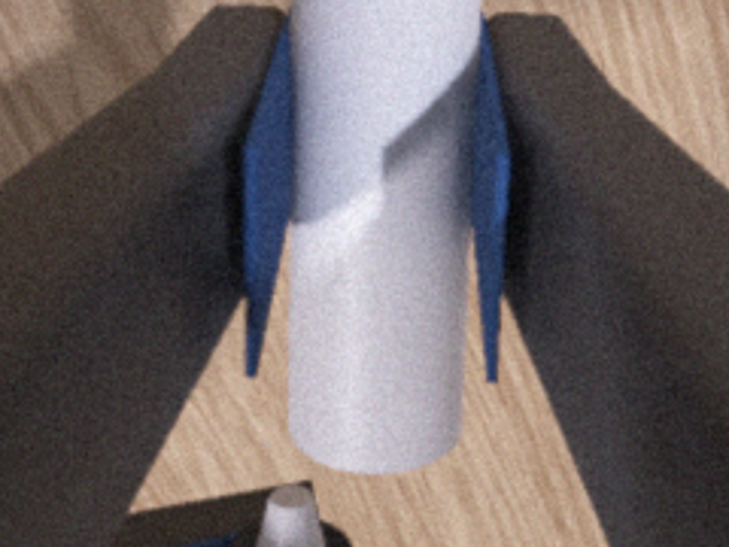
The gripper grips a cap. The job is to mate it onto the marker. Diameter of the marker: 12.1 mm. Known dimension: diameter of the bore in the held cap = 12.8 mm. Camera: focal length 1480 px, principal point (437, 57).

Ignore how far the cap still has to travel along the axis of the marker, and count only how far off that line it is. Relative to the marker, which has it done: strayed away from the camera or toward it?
away

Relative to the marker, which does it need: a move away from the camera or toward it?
toward

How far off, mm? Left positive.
-7.2 mm

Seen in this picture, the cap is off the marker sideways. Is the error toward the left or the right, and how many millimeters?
Toward the right, 7.2 mm
